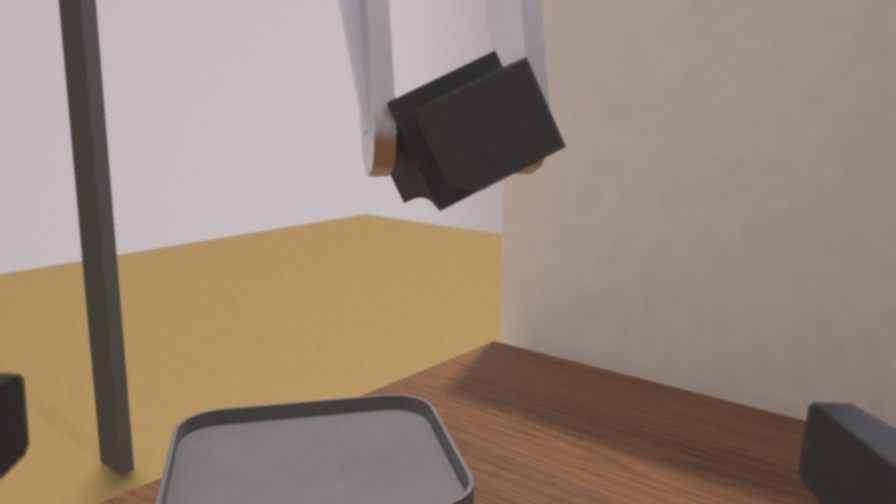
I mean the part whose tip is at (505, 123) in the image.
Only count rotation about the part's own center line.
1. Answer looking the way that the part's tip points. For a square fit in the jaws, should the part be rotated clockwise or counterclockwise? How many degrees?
Counterclockwise, 25 degrees
